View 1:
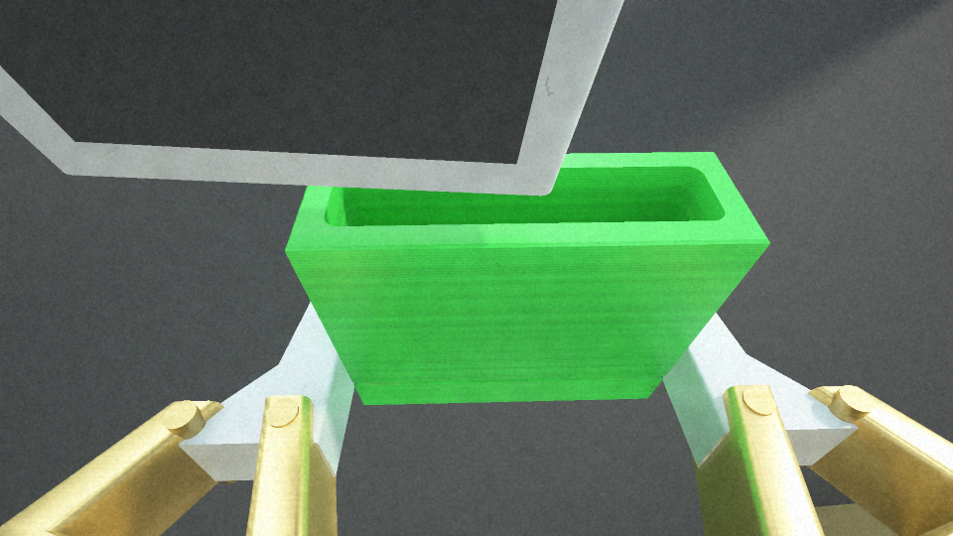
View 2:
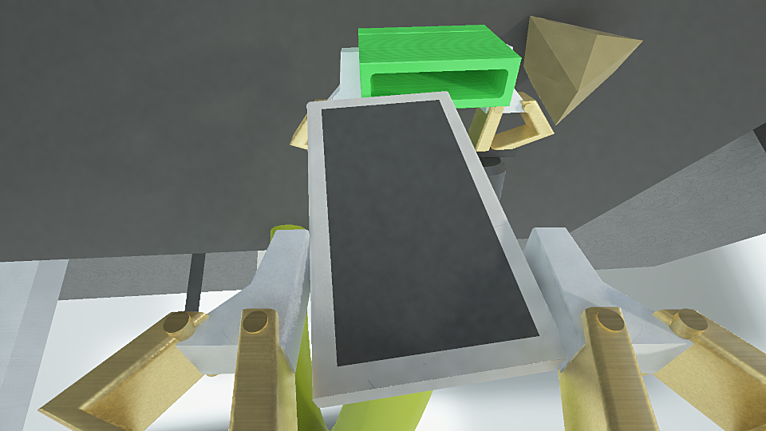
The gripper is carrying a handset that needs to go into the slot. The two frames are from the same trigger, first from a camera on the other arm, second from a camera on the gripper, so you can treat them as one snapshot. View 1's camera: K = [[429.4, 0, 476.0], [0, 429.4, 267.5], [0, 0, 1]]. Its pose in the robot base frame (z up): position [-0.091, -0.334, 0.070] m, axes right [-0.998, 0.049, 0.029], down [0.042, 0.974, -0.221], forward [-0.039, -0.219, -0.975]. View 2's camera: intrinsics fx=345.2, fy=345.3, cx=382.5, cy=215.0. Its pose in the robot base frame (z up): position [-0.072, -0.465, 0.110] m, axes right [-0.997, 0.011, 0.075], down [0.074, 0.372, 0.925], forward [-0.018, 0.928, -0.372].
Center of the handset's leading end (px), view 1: [324, 150]
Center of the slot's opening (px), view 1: [523, 194]
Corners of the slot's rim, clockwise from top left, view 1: [336, 170], [699, 166], [730, 220], [321, 226]
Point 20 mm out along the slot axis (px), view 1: [540, 47]
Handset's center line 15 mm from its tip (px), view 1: [285, 23]
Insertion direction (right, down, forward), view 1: [0.00, 0.63, 0.78]
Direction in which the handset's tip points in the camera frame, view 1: [-0.09, 0.48, 0.87]
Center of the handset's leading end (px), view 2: [379, 108]
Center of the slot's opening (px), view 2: [438, 86]
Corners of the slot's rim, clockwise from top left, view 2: [370, 73], [509, 68], [503, 98], [371, 103]
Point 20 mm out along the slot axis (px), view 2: [449, 108]
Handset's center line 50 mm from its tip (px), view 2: [403, 210]
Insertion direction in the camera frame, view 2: [-0.06, -0.66, 0.75]
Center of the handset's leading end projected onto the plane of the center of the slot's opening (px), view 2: [377, 97]
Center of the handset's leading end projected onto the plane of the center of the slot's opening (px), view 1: [345, 215]
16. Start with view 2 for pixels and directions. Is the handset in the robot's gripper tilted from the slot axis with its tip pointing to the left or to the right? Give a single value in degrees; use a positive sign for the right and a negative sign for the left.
-1
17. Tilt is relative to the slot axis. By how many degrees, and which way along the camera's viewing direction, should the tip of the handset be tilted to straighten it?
11° away from the camera
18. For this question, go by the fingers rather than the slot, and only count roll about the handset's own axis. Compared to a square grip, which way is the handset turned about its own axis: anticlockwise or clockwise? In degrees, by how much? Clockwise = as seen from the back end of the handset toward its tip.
Clockwise, 1°
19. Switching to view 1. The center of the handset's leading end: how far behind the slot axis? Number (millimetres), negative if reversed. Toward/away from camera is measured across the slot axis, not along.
-1.4
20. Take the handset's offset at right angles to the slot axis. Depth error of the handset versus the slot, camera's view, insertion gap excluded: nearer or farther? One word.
nearer
